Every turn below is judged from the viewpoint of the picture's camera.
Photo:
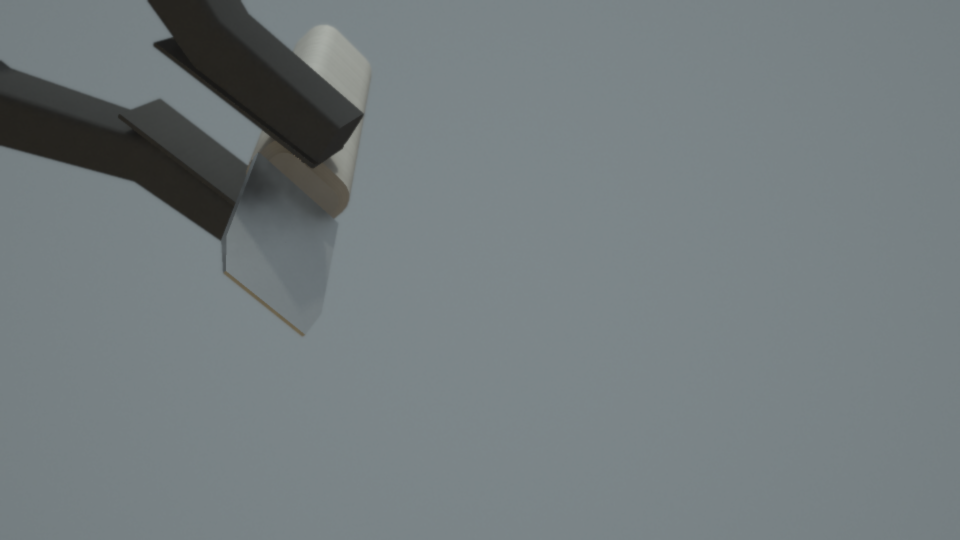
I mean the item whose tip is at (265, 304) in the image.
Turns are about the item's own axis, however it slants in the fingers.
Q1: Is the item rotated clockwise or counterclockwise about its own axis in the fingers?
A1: Clockwise
